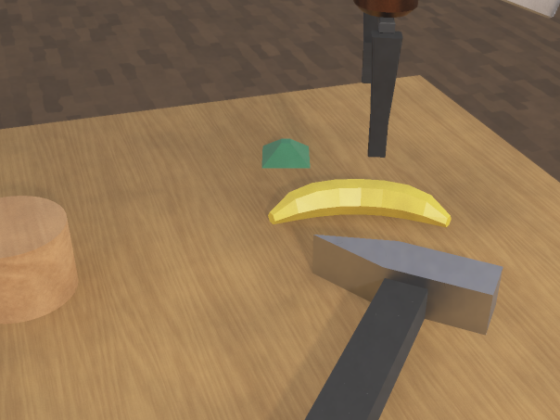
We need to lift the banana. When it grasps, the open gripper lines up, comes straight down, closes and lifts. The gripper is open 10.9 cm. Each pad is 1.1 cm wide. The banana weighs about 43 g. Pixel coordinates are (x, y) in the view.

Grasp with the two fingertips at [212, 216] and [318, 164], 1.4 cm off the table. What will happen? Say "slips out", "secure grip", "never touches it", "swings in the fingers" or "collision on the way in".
never touches it
